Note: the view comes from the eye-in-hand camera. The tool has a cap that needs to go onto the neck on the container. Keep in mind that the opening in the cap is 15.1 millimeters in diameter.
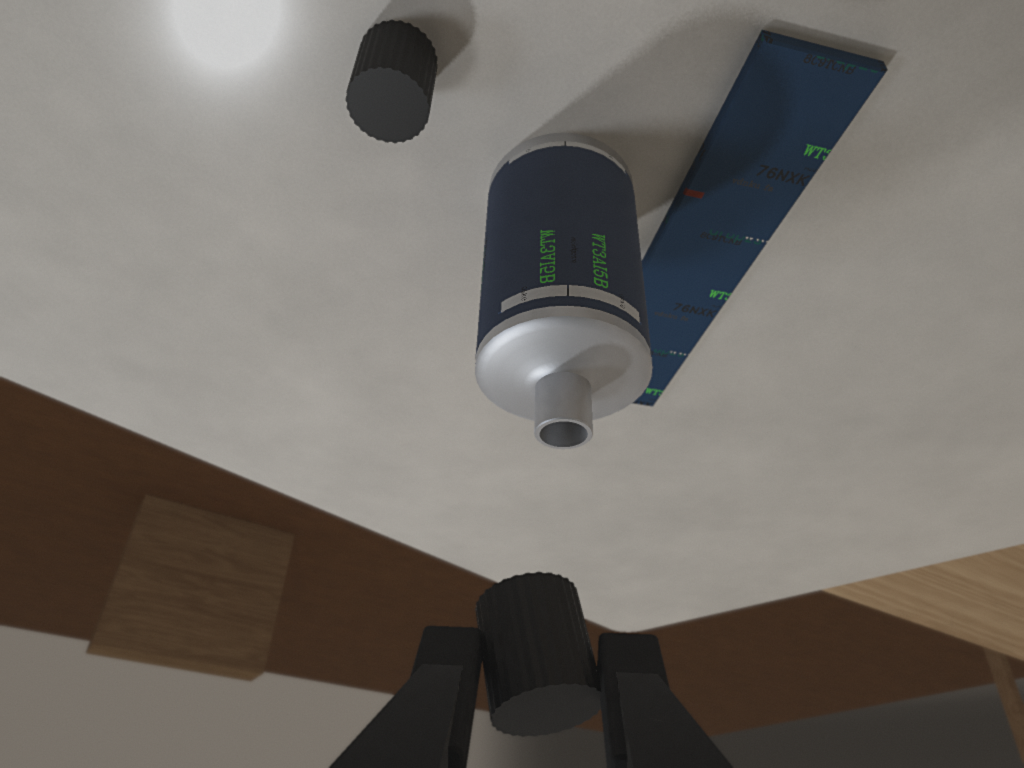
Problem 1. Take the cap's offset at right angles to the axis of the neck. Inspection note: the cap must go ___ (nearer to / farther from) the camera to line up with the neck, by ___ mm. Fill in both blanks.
Farther from, 6 mm
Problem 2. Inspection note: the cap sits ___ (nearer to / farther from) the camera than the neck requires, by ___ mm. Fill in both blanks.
Nearer to, 6 mm
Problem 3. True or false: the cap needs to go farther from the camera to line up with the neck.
True
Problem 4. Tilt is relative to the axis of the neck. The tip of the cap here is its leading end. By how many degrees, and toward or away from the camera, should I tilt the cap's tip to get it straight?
11 degrees, toward the camera.
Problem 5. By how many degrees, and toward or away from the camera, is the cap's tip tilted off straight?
11 degrees, away from the camera.
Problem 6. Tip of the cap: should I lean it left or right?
Right.
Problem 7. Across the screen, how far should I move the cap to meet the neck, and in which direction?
7 mm to the right
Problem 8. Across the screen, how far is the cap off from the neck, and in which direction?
7 mm to the left
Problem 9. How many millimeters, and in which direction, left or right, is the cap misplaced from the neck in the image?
7 mm, left
